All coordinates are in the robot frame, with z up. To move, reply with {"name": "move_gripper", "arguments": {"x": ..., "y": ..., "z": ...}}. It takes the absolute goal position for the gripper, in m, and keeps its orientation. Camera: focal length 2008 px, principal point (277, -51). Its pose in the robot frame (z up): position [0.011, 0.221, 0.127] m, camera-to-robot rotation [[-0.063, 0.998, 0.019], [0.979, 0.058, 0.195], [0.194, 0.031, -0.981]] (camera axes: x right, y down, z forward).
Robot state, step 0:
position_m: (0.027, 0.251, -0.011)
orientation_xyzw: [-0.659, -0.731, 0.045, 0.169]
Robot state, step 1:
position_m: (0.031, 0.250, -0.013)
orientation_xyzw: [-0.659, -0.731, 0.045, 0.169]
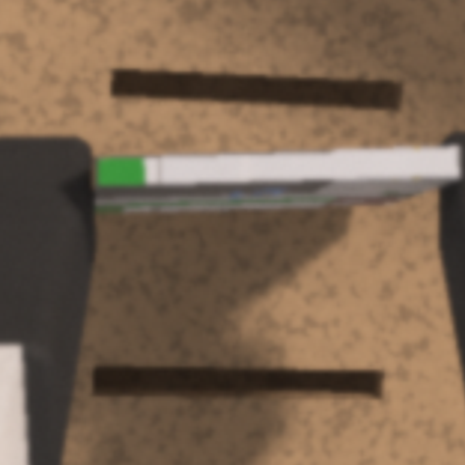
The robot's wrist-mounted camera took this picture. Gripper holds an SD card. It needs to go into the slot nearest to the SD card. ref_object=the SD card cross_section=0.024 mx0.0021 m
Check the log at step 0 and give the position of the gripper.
(0.027, 0.251, -0.011)
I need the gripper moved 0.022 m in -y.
{"name": "move_gripper", "arguments": {"x": 0.031, "y": 0.228, "z": -0.013}}
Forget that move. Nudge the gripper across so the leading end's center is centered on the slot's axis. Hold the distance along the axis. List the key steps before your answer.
Now at (0.031, 0.250, -0.013)
Move by (-0.008, 0.001, 0.000)
x: 0.031 - 0.008 = 0.023
y: 0.250 + 0.001 = 0.251
z: -0.013 + 0.000 = -0.013
Answer: {"name": "move_gripper", "arguments": {"x": 0.023, "y": 0.251, "z": -0.013}}
